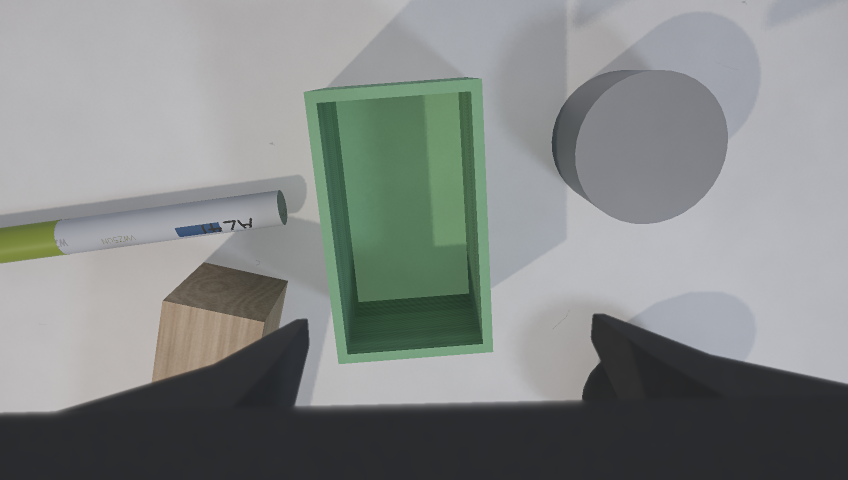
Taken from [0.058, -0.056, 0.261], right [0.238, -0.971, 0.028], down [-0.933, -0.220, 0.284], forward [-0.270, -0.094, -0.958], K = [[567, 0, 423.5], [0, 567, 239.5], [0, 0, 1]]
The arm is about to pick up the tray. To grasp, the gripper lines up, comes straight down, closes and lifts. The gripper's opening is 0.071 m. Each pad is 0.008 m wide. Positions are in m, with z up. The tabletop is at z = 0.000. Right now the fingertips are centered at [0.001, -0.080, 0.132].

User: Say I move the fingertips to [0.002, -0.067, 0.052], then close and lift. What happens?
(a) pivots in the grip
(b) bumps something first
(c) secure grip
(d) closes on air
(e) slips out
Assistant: c
